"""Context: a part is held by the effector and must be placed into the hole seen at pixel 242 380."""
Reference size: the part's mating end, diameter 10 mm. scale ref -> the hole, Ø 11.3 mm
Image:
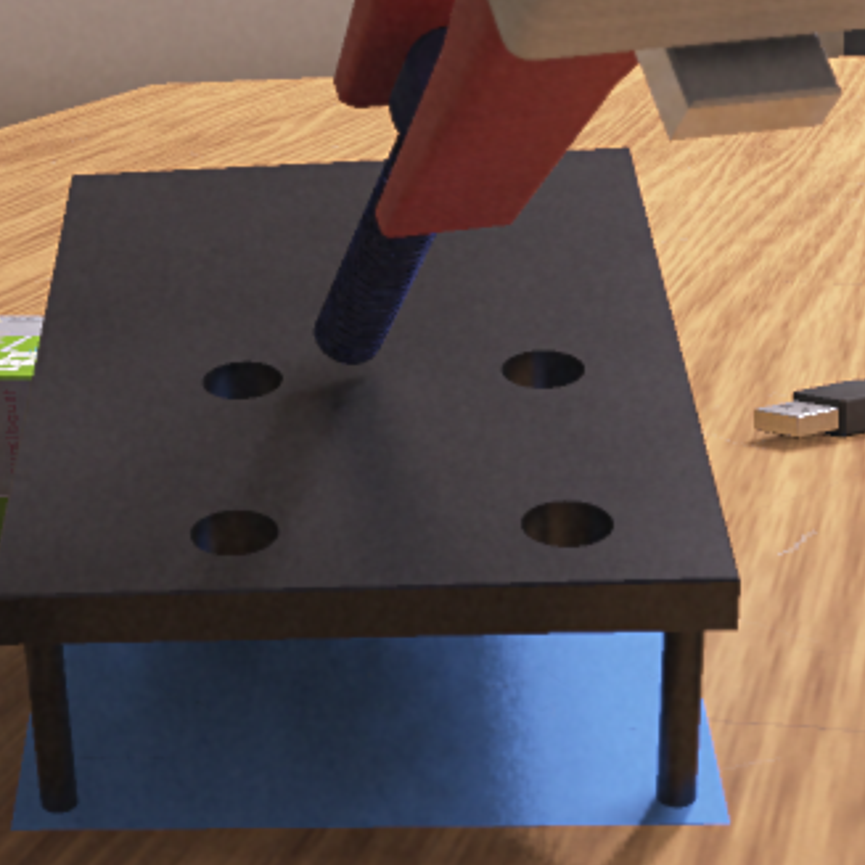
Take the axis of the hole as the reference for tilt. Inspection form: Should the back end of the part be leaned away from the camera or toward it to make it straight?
The back end should be leaned 31° away from the camera.

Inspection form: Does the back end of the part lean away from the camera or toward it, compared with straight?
The back end leans 31° toward the camera.

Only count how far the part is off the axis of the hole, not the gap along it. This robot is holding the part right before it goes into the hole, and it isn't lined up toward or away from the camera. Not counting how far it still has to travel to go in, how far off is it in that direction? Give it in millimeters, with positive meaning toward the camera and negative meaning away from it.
-4.4 mm

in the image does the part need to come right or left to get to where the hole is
left

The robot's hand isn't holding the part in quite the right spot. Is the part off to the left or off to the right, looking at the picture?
It's off to the right.

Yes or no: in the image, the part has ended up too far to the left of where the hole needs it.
No

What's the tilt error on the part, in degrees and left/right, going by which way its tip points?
14° left

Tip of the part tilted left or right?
Left

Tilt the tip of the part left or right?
Right
